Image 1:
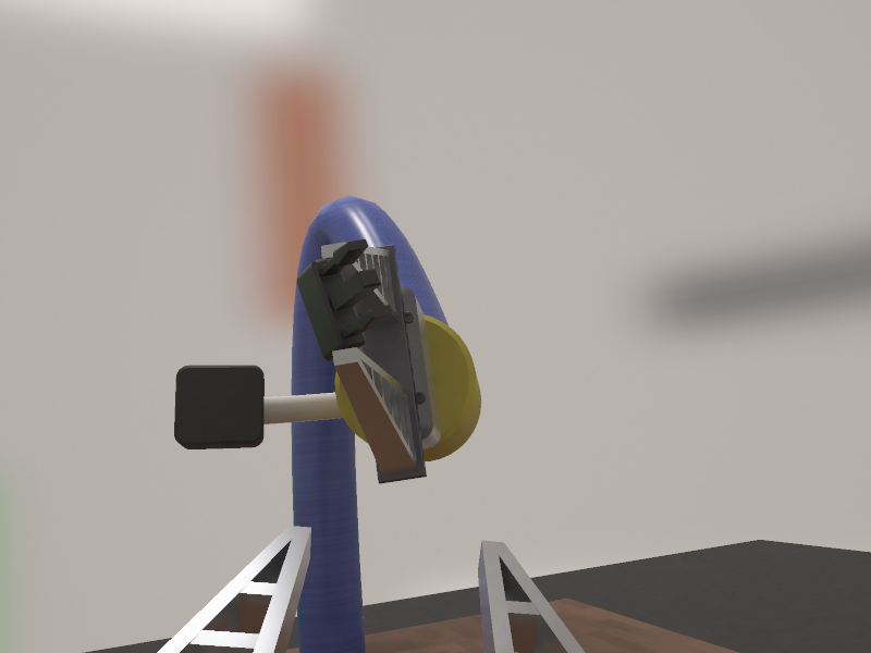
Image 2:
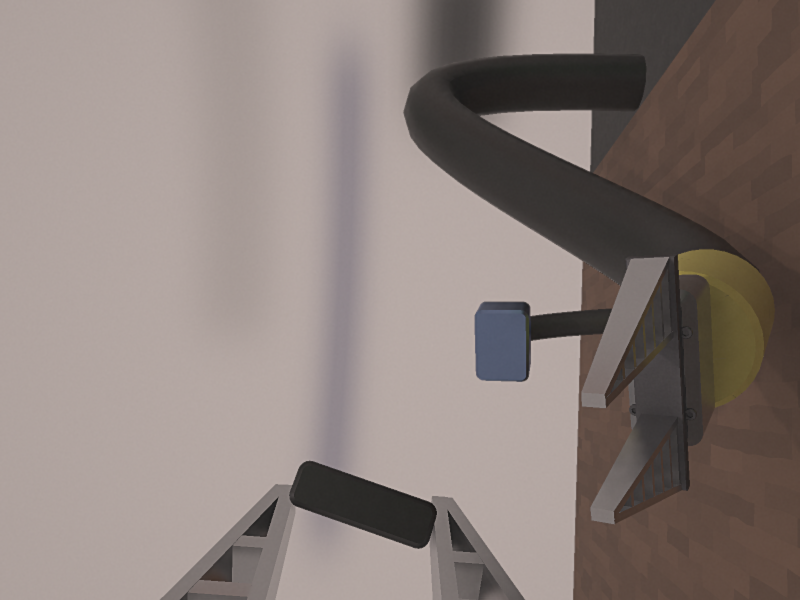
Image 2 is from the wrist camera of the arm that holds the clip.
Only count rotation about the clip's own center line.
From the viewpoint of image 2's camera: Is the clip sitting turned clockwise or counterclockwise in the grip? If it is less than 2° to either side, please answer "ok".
Clockwise
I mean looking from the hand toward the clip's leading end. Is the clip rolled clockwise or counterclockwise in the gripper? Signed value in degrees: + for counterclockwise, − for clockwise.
-14
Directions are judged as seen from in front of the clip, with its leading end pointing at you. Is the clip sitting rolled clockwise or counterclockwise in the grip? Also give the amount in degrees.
Counterclockwise, 14°
